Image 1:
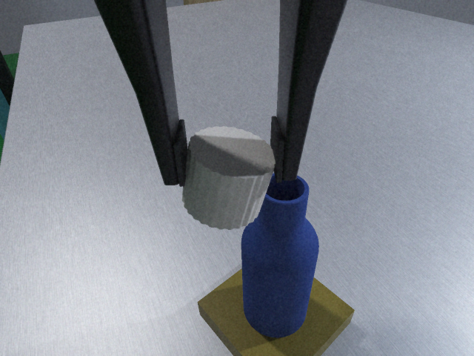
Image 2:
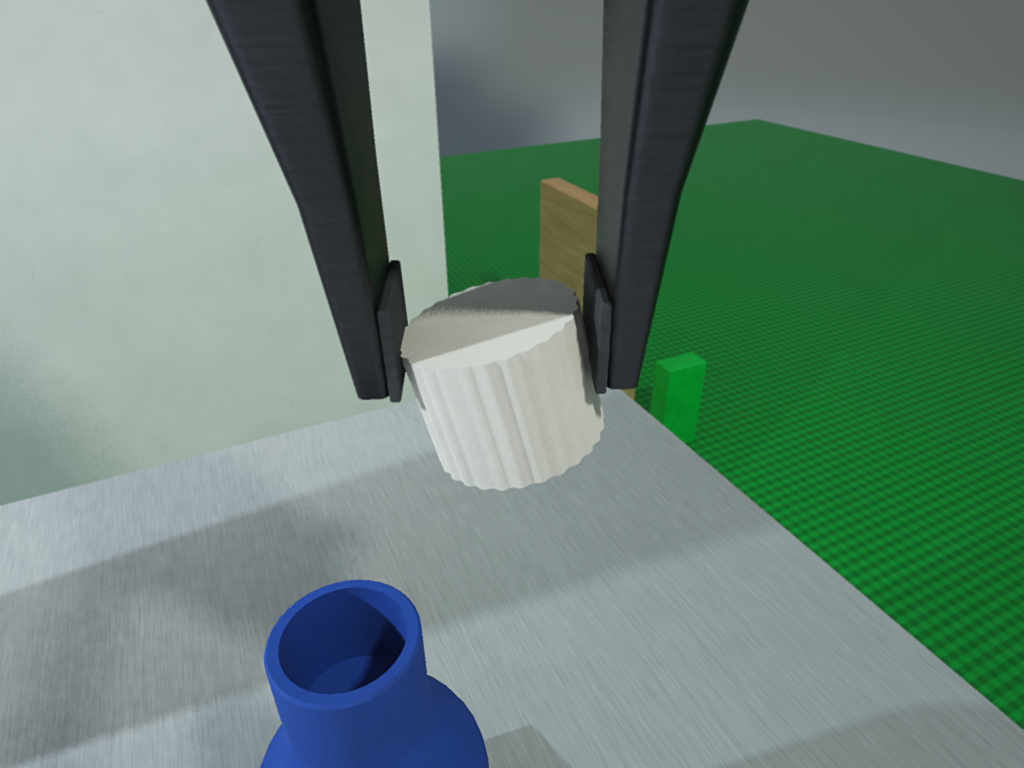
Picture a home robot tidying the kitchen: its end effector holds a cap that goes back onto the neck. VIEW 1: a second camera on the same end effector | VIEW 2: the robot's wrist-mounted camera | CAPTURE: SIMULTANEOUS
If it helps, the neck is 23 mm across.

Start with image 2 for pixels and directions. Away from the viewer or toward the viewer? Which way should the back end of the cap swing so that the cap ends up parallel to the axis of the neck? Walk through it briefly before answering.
If it were straight, the cap would be seen about 54° from end-on
It's seen about 55° from end-on
Its back end leans 55 - 54 = 1° away from the viewer, so its bottom points toward the viewer
=> Toward

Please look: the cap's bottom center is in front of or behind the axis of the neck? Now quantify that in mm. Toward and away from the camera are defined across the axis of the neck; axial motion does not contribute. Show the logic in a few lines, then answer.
Image 2: bottom at (520, 433), neck at (343, 636)
Image 1: bottom at (221, 199), neck at (283, 186)
Let g be the gap along the axis, d the offset away from image 2's camera, and s the offset to the right in image 2
s ≈ 30.6 mm
In image 2 it looks 23.2 mm out along the axis: 0.65 g + 0.75 d - 0.16 s = 23.2
In image 1 it looks -6.5 mm out along the axis: 0.77 g - 0.61 d - 0.2 s = -6.5
Solving: g = 17.3 mm, d = 22.5 mm
=> Behind, 22.5 mm

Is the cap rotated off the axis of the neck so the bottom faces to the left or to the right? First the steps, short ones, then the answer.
Bottom at (520, 433)
20 mm back along its center line: (490, 330)
If it were straight, that would be at (520, 327)
The difference has a component of 29.4 px to the left
At about 6.44 px/mm, that's 29.4 / 6.44 = 4.6 mm
Its back end leans asin(4.6 / 20) = 13° that way, so its bottom points to the right
=> Right
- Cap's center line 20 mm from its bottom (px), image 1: (232, 154)
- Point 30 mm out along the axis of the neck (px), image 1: (288, 129)
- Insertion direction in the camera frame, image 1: [0.03, 0.78, 0.62]
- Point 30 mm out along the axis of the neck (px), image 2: (310, 479)
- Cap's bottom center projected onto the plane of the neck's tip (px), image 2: (520, 511)
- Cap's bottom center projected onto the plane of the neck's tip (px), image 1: (224, 232)

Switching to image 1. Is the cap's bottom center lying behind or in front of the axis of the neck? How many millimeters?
In front, 28.5 mm
